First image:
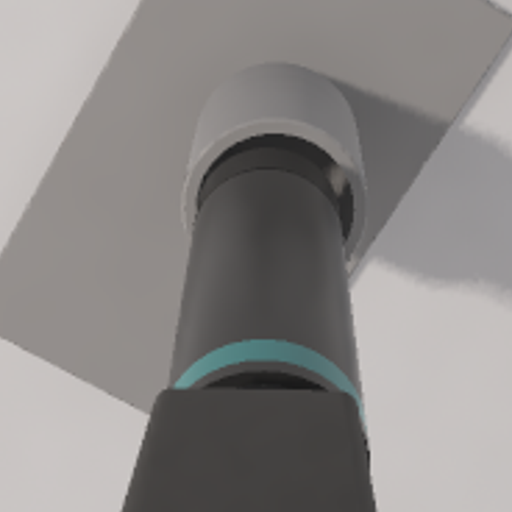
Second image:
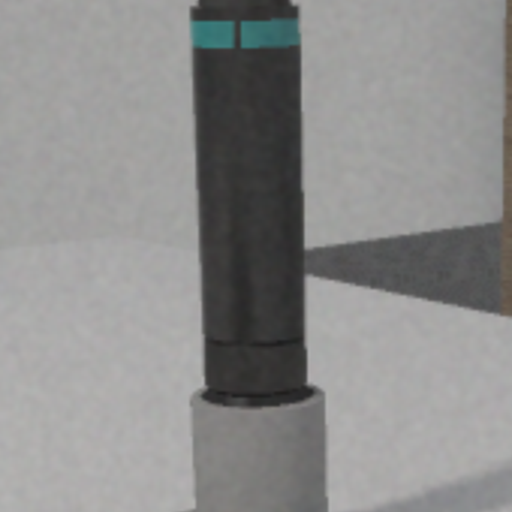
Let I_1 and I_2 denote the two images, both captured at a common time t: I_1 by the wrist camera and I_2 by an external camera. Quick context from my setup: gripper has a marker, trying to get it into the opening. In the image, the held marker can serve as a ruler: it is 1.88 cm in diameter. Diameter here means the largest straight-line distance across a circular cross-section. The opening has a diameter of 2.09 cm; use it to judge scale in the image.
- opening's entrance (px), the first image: [274, 210]
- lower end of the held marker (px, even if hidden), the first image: [268, 214]
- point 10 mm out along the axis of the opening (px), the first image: [274, 236]
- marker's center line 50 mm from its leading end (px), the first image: [264, 386]
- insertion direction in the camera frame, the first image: [0.02, -0.40, 0.92]
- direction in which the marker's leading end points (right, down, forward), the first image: [0.01, -0.40, 0.92]
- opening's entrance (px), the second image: [257, 393]
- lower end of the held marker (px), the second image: [255, 387]
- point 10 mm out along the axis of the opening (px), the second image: [255, 339]
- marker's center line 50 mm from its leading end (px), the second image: [247, 101]
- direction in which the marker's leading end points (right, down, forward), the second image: [0.01, 0.93, 0.37]
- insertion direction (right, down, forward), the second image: [0.02, 0.93, 0.37]
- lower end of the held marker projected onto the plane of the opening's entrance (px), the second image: [256, 394]
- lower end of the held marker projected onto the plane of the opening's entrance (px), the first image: [268, 210]
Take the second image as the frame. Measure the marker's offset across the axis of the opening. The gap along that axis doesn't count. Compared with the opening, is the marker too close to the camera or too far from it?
Too close
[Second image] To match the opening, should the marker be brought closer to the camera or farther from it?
Farther
